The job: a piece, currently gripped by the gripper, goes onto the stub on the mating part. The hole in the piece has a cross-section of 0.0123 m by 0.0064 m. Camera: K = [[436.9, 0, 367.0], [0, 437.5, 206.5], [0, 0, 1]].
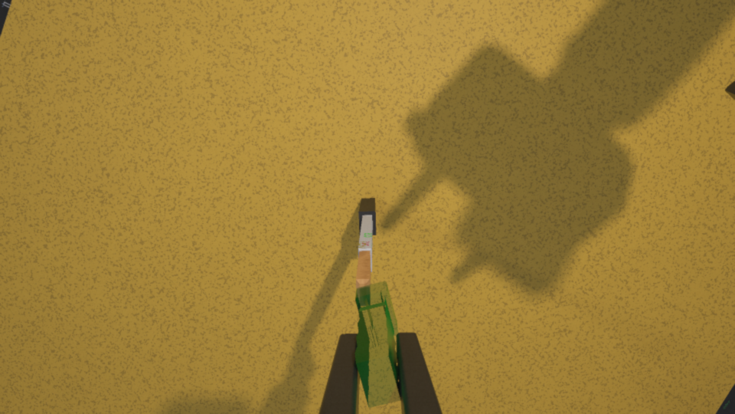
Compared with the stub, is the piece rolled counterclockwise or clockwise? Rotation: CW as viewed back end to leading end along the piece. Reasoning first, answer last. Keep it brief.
Across its leading end, its midline runs from (361, 309) to (391, 301)
Matched to the stub, that would run from (361, 305) to (392, 305)
So it's rolled about 13° counterclockwise
Final answer: Counterclockwise
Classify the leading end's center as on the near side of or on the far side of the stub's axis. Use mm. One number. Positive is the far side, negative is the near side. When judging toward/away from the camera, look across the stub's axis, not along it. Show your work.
Leading end at (376, 305), stub at (363, 293)
Gap along the axis ≈ 1.7 mm
Pushed straight on, it lands at (376, 303)
Its miss has a component of 9.9 px to the far side
Scale that way ≈ 2.3 px/mm
Offset = 9.9 / 2.3 = 4.3 mm
Final answer: 4.3
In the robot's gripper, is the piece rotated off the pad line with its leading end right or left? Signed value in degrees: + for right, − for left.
0
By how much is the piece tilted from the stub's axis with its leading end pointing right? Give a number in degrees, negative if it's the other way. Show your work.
Leading end at (376, 305)
50 mm back along its center line: (378, 367)
If it were straight, that would be at (378, 367)
The difference has a component of 0.0 px right
At about 3.33 px/mm, that's 0.0 / 3.33 = 0.0 mm
Its back end leans asin(0.0 / 50) = 0° that way
Final answer: 0
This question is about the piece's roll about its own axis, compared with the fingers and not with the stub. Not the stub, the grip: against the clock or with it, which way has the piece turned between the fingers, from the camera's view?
against
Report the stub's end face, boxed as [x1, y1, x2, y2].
[359, 283, 366, 303]
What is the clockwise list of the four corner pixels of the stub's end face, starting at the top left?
(359, 283), (366, 283), (366, 303), (360, 303)
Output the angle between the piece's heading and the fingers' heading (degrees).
6
